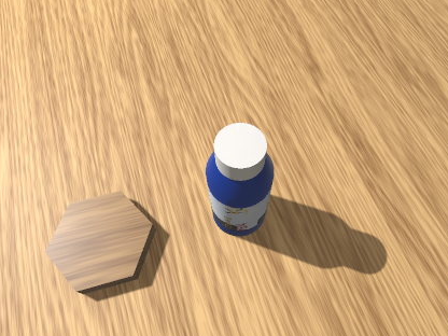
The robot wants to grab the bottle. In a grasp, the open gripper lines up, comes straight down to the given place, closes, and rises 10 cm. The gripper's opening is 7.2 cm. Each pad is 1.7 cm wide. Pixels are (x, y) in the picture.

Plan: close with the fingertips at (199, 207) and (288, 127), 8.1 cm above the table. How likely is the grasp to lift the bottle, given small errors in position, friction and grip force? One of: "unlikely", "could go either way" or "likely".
likely
